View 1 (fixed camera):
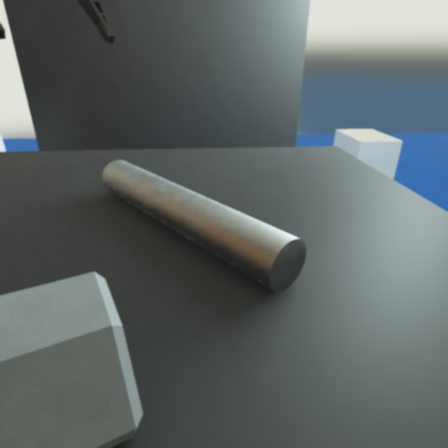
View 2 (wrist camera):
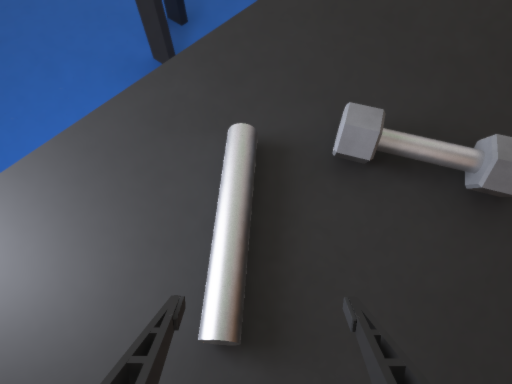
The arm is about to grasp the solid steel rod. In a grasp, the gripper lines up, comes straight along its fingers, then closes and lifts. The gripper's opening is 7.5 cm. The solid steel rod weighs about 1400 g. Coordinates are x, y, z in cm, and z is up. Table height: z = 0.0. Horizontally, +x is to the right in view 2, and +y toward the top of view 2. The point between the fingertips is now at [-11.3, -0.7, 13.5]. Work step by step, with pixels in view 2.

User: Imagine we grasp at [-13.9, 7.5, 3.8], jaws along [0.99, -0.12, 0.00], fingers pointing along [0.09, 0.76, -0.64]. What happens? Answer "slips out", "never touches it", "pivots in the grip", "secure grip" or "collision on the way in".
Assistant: Open fingertips: [187, 223] and [274, 232]
Their height above the table: 3.8 cm
Way in: clear.
Between the pads: nothing. They close 0.4 cm to the side of it.
Answer: never touches it
